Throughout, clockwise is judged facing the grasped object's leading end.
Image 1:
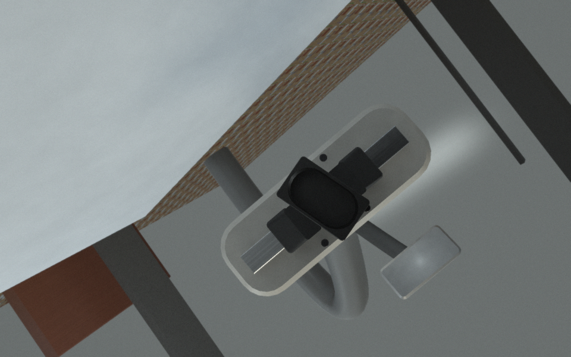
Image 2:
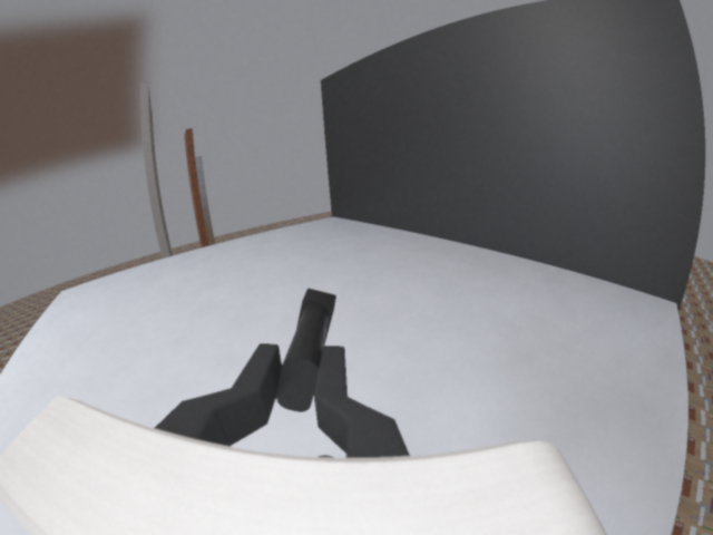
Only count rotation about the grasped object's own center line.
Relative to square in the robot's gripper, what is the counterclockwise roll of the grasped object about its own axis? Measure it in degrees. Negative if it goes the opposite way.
15.1

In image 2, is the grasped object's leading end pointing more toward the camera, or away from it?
Away

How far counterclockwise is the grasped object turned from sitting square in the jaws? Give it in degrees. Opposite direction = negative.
15.1
